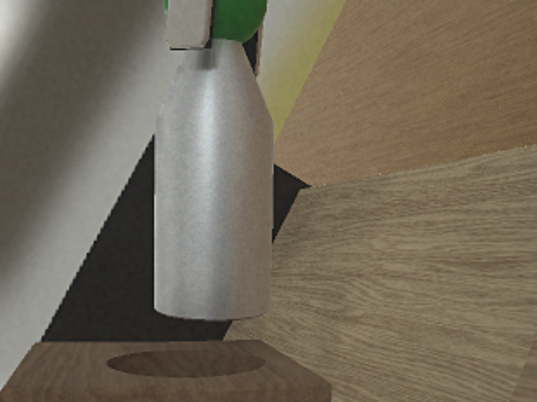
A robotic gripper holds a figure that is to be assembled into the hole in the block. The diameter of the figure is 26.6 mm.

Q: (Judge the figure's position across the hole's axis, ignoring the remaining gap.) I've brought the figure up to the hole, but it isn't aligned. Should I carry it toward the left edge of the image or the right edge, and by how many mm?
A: The left edge, 6 mm
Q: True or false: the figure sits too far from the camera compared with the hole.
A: True
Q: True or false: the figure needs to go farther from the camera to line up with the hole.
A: False
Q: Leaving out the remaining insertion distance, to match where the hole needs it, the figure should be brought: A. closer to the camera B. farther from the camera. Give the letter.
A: A
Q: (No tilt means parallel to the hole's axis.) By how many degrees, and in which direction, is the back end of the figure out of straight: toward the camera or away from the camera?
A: 6°, toward the camera
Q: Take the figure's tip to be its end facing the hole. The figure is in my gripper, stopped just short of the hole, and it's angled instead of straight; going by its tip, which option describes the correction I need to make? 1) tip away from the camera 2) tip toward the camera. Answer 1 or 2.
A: 2
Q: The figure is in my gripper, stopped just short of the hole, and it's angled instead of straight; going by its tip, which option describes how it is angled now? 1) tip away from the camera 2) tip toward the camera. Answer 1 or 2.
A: 1
